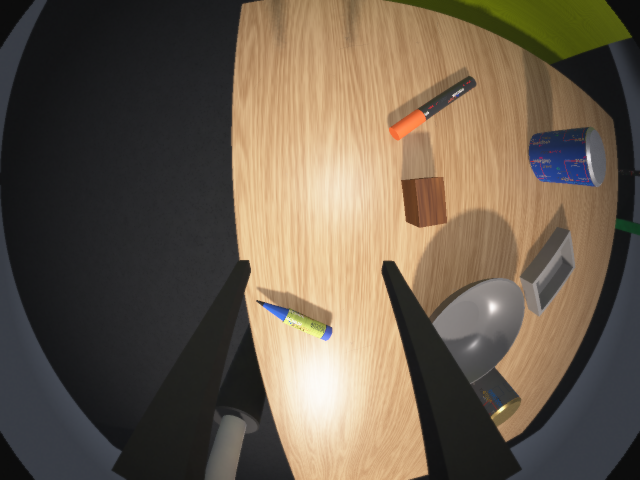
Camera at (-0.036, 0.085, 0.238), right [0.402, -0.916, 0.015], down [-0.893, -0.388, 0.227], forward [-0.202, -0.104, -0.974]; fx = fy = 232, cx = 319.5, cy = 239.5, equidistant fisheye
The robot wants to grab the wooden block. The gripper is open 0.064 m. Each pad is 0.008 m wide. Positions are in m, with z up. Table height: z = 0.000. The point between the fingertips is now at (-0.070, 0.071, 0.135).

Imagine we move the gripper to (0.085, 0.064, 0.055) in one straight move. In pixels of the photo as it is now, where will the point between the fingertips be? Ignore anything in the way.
(396, 74)

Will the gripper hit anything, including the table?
No

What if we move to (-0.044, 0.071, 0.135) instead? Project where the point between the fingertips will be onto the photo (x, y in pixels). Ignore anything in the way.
(339, 215)

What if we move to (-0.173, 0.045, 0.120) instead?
(292, 389)

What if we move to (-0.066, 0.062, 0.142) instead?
(338, 270)

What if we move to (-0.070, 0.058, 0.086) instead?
(333, 248)

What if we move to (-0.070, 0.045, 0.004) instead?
(339, 232)

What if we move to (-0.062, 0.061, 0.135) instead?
(341, 258)

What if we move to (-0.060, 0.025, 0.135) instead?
(406, 282)

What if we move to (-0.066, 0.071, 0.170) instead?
(321, 291)
